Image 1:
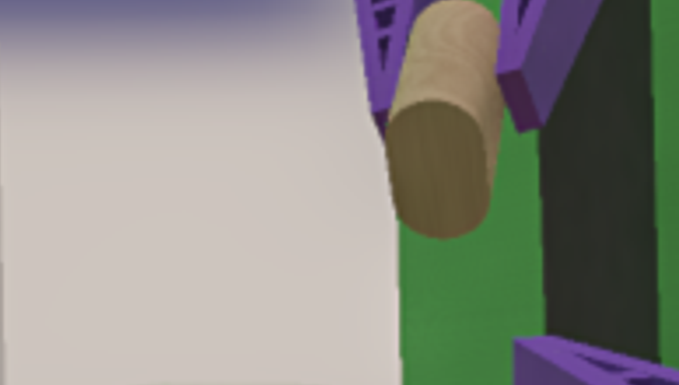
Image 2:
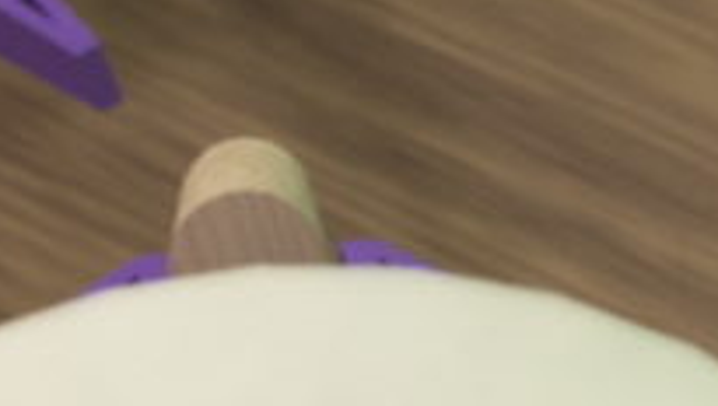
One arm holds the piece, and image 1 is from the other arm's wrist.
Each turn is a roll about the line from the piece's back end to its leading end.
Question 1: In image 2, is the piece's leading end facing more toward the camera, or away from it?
Away
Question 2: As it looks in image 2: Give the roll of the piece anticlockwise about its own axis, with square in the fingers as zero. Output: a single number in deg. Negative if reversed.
13.7
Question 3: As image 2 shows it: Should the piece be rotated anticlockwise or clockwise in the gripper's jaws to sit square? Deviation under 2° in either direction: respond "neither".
Clockwise
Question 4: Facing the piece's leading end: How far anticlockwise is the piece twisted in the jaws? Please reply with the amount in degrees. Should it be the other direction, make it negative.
-13.7
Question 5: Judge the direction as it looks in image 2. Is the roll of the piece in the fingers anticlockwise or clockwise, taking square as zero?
Anticlockwise
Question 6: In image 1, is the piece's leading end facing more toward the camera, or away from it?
Toward
